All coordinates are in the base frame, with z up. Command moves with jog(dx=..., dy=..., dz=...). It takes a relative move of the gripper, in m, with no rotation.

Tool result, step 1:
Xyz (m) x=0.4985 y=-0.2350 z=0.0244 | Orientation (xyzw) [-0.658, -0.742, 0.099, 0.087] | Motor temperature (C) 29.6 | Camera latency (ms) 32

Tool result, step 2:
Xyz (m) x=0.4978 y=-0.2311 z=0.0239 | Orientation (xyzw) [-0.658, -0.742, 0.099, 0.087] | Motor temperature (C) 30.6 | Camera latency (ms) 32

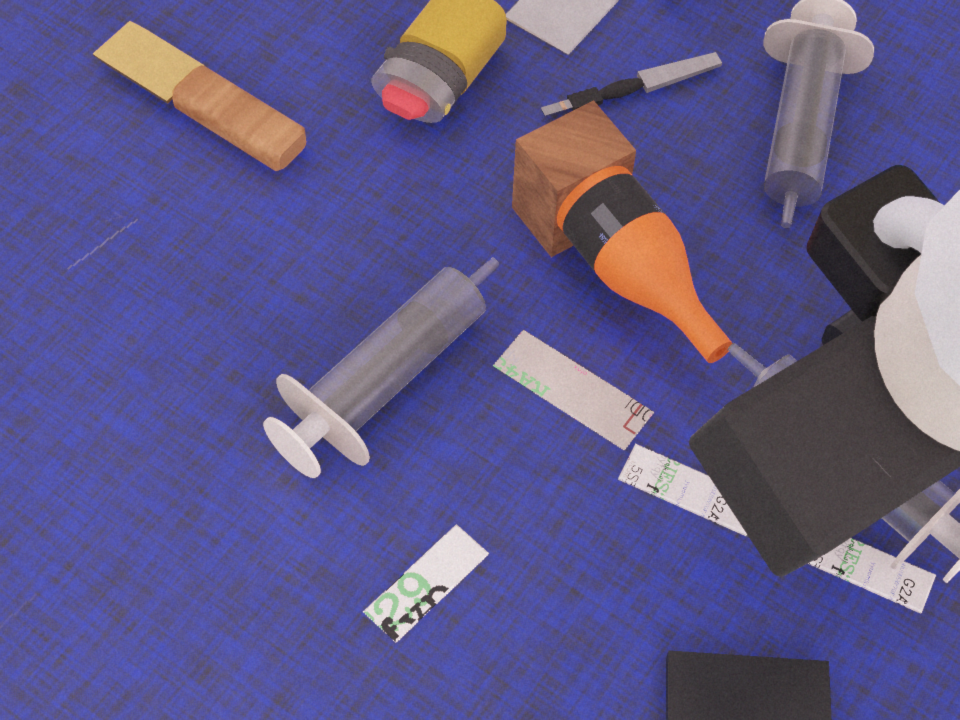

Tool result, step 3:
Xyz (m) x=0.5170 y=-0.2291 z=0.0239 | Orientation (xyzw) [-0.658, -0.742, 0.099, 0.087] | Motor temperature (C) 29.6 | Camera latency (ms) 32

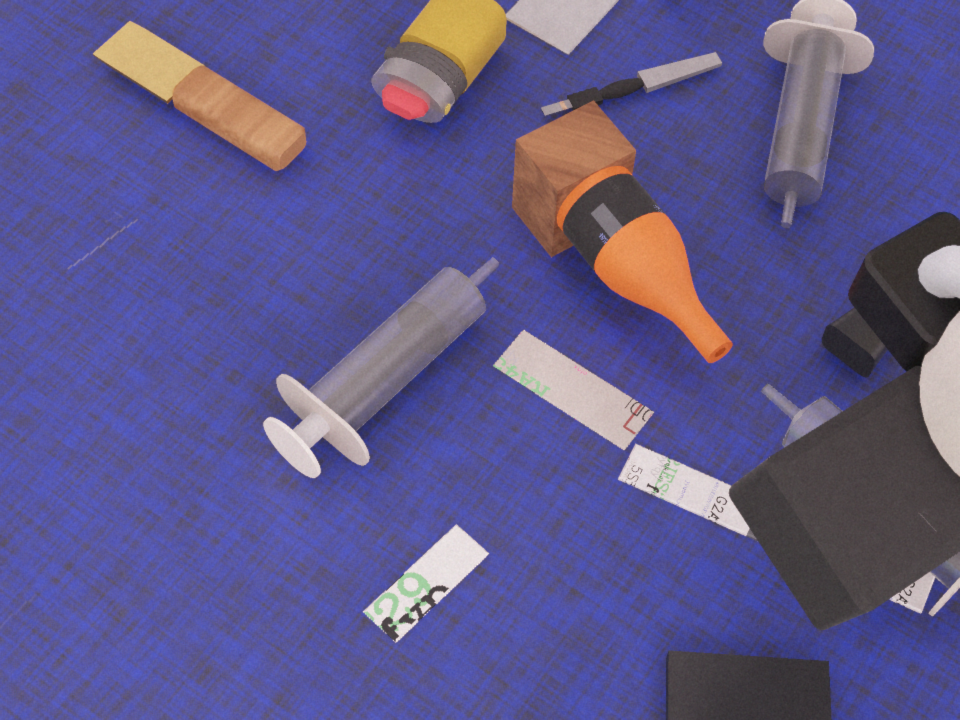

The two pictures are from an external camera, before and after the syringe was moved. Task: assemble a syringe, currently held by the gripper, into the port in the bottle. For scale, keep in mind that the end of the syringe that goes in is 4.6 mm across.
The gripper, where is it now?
x=0.5170 y=-0.2291 z=0.0239
